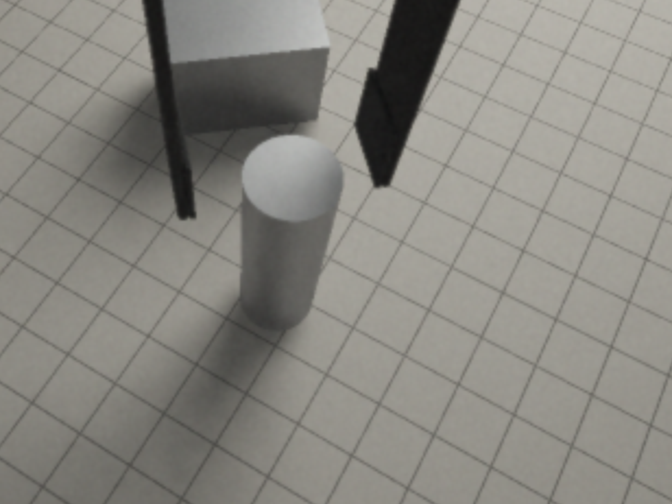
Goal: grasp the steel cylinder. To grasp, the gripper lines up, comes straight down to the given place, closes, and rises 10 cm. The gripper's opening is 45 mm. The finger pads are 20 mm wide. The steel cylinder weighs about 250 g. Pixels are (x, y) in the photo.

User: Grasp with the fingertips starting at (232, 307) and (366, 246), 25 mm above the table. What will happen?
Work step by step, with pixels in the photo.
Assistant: Way in: clear.
The fingers overlap it by 45 mm from their tips.
Width at the pads: 23 mm
Once gripped, the pads press on it head-on.
Weight: about 250 g
Center of mass: (283, 247), 6 mm horizontally from the middle of where it's gripped
The pads can hold that.
Answer: It's held firmly, and lifts cleanly.
